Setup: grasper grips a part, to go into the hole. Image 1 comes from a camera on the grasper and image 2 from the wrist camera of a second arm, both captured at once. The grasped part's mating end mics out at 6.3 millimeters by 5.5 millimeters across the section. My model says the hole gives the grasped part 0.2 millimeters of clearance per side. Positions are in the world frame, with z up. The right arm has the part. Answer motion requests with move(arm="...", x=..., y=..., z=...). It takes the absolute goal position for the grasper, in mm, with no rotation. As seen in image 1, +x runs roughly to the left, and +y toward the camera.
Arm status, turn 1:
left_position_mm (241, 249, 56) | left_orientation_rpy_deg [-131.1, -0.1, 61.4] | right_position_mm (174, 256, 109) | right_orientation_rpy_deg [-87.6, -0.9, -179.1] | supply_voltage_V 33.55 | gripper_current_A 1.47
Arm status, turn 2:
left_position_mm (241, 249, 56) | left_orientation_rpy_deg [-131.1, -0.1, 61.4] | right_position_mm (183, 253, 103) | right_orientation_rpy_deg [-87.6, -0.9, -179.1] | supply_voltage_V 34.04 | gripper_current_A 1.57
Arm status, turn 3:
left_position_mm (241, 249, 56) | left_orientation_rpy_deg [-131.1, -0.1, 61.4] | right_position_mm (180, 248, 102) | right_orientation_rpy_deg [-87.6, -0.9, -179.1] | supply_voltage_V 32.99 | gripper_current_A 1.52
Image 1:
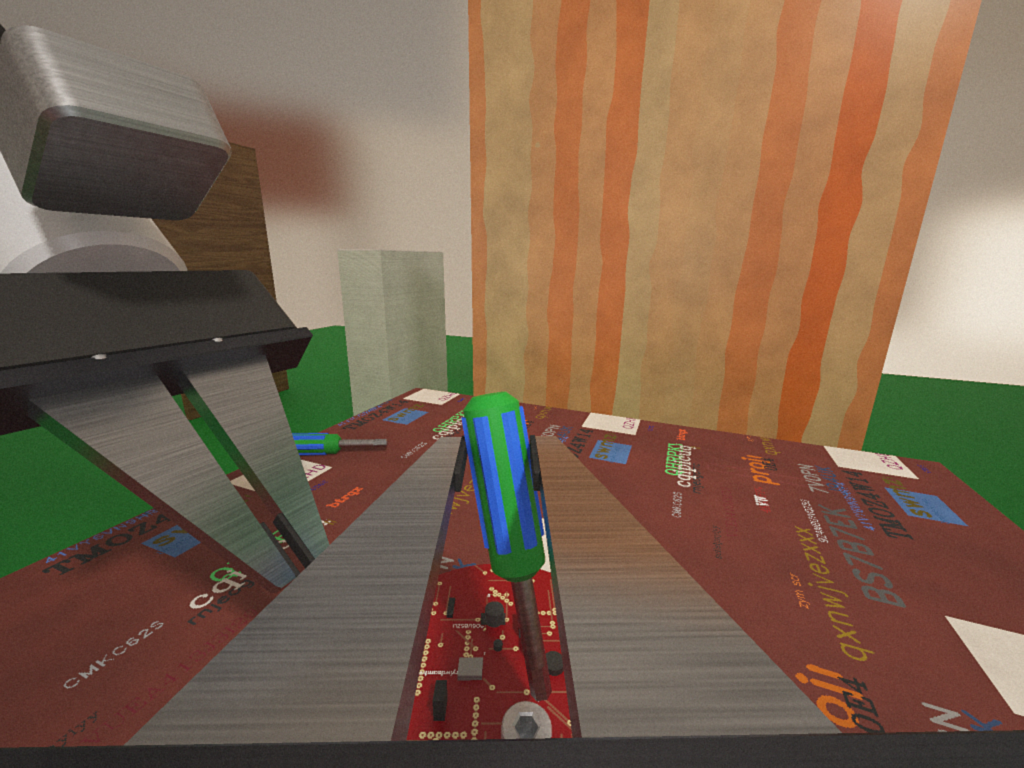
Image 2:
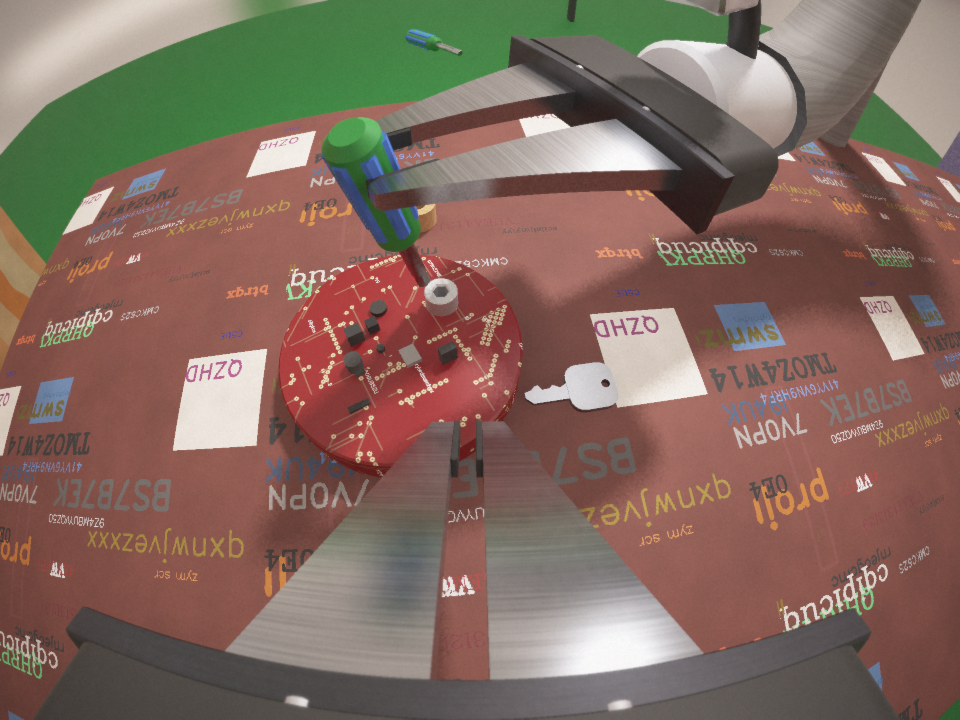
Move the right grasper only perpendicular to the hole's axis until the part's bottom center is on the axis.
move(arm="right", x=184, y=253, z=102)

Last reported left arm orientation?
[-131.1, -0.1, 61.4]

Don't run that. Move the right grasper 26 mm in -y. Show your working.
Now at (180, 248, 102)
Move by (0, -26, 0)
x: 180 + 0 = 180
y: 248 - 26 = 222
z: 102 + 0 = 102
=> move(arm="right", x=180, y=222, z=102)
